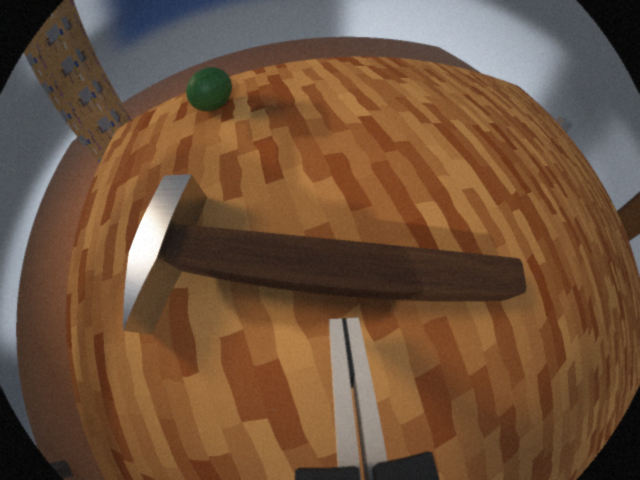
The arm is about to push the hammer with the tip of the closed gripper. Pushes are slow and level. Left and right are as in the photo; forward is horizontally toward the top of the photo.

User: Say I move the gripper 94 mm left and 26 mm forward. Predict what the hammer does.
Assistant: It slides along with almost no turn.

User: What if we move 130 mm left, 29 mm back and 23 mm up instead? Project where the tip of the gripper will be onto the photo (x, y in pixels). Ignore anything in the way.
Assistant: [97, 344]

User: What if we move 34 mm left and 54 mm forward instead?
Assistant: [277, 222]

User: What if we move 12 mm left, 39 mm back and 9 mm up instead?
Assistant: [315, 411]
